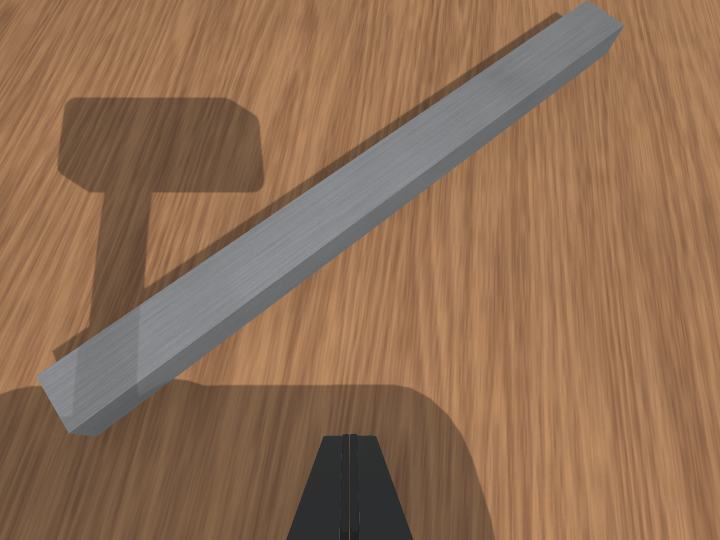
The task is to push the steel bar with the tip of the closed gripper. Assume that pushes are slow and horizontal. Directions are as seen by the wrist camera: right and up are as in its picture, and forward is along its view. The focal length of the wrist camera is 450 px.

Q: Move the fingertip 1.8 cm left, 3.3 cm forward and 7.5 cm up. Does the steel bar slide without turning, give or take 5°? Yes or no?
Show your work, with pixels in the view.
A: The push goes from (349, 444) to (301, 188).
In the view, it goes mostly up.
The center of mass is at (388, 176). Projected to the push's height, it's at (387, 180).
The push's line passes left of the center of mass.
Pushing up, left of the center of mass, turns it clockwise.
Answer: No
